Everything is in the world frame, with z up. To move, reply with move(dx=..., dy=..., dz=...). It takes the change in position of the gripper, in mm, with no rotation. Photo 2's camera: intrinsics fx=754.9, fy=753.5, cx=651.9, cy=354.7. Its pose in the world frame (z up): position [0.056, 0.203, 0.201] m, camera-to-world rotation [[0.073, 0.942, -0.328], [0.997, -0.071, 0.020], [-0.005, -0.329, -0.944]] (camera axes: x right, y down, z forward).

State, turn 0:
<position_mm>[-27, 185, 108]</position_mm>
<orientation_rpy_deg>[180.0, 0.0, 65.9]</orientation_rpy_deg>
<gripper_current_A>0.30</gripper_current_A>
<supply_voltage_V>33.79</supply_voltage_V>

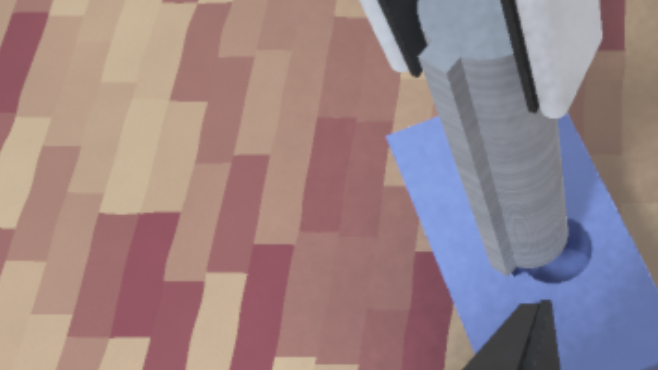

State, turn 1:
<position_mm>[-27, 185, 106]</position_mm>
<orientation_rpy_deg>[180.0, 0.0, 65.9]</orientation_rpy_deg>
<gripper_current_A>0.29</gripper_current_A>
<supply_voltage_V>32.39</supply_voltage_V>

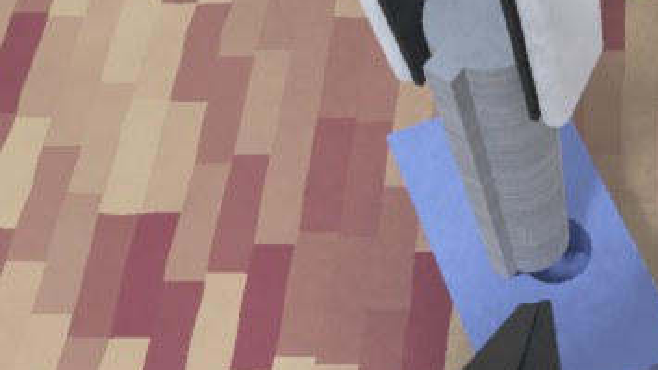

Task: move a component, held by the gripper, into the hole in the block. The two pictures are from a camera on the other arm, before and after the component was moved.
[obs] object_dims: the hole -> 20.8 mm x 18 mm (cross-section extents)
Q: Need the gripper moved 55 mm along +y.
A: move(dx=0, dy=55, dz=0)
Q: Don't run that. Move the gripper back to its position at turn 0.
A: move(dx=0, dy=0, dz=2)
